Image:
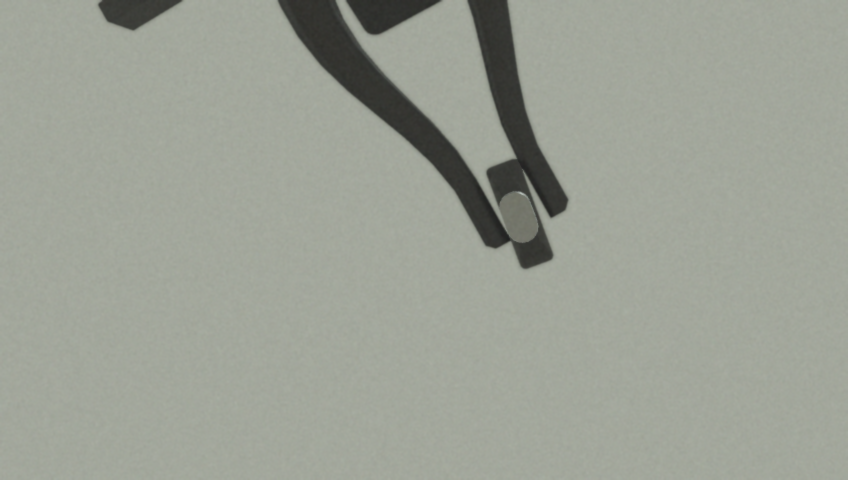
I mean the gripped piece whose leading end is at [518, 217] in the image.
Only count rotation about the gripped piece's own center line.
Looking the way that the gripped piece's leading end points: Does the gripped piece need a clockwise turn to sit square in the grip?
Yes
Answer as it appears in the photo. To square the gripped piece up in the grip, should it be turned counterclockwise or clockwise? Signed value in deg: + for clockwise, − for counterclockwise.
-9.0
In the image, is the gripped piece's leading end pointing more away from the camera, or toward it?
Toward
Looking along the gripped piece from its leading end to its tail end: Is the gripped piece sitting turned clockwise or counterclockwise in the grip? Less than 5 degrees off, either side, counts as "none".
Clockwise
